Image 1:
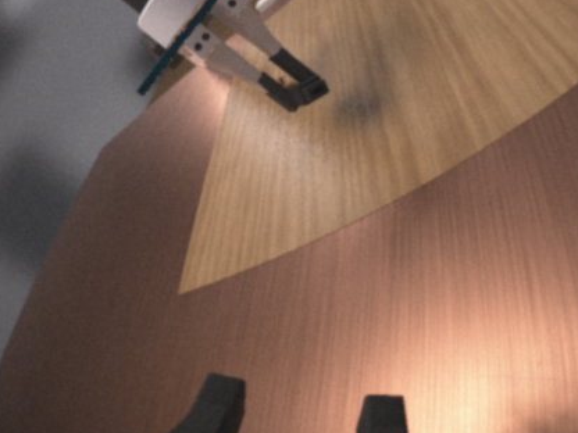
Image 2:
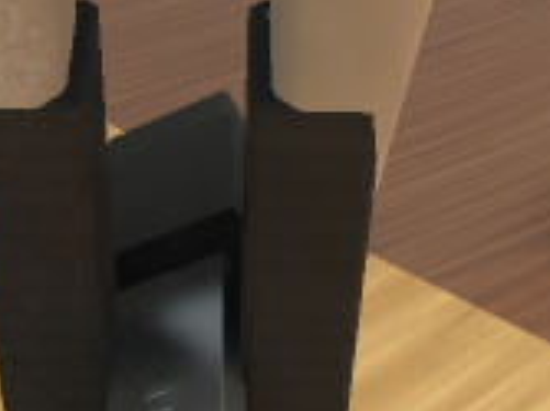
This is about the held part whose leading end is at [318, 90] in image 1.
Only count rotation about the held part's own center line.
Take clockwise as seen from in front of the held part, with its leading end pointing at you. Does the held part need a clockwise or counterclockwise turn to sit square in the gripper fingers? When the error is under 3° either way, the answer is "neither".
counterclockwise

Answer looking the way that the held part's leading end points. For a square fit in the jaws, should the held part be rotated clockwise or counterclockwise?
clockwise

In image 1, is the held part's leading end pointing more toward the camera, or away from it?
toward
